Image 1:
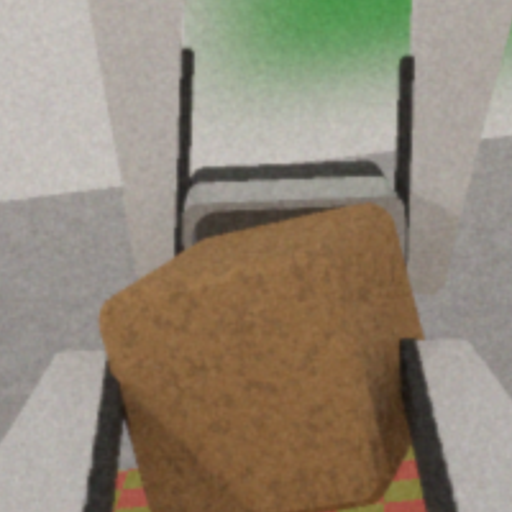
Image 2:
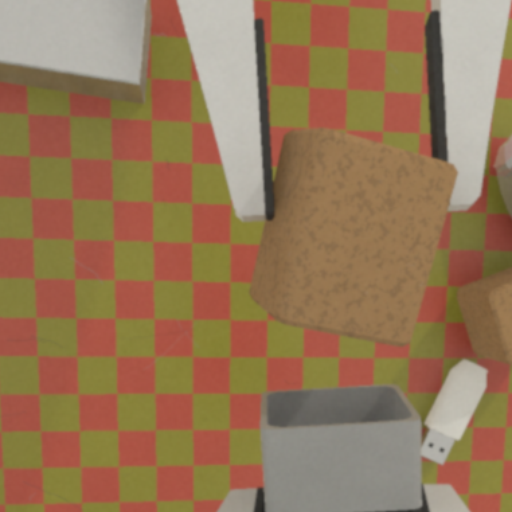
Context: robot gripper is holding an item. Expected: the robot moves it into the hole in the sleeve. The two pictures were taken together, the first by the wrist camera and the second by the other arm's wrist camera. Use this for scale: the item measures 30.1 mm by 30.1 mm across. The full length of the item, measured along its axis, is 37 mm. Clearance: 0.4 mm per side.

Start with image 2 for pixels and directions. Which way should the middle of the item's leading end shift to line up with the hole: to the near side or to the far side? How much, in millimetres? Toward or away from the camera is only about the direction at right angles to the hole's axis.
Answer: 2.7 mm to the far side

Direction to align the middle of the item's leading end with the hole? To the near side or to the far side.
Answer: far side

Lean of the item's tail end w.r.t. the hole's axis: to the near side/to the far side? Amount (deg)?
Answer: 0°

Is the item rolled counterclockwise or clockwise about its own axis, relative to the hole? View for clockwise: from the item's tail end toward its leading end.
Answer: counterclockwise

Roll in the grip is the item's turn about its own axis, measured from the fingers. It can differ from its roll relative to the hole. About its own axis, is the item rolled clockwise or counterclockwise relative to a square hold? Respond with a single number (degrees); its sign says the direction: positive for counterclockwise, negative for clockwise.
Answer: 13
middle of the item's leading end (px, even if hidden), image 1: (312, 323)
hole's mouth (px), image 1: (296, 308)
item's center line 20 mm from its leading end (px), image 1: (275, 361)
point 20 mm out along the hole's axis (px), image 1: (302, 343)
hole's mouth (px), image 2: (334, 404)
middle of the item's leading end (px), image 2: (325, 321)
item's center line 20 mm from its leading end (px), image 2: (348, 229)
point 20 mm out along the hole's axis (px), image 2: (331, 316)
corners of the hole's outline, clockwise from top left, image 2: (266, 392), (392, 385), (415, 419), (266, 428)
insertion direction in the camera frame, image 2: [0.05, 0.96, 0.26]
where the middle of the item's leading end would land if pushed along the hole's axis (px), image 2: (328, 408)
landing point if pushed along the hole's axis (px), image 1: (306, 291)

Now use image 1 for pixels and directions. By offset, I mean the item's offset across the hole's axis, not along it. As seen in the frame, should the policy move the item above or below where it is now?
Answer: Below
